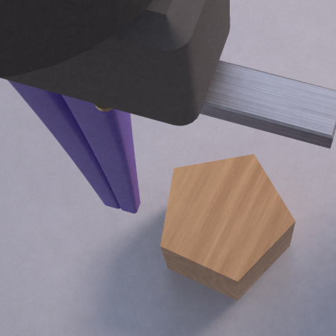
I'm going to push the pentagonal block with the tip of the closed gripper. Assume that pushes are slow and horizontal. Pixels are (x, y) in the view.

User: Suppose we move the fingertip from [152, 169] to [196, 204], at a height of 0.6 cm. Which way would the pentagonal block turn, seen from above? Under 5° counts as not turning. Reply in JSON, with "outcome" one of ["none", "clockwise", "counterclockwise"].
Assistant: {"outcome": "none"}
